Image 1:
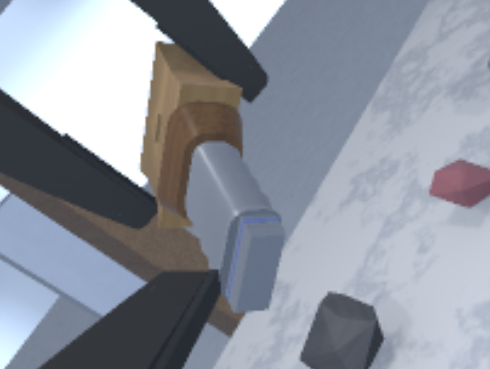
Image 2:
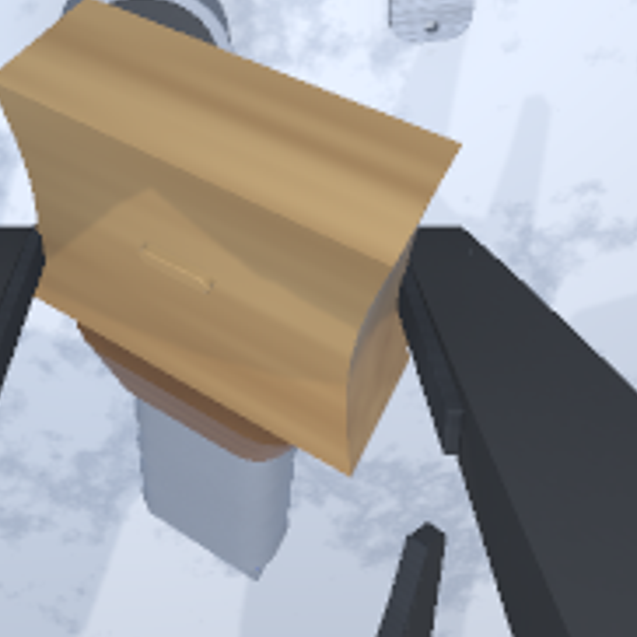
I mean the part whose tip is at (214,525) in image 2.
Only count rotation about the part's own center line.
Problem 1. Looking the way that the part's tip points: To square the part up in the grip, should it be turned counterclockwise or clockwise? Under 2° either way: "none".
counterclockwise
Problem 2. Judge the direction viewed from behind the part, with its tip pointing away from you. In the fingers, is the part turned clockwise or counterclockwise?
clockwise
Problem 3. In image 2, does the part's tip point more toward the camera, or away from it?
away
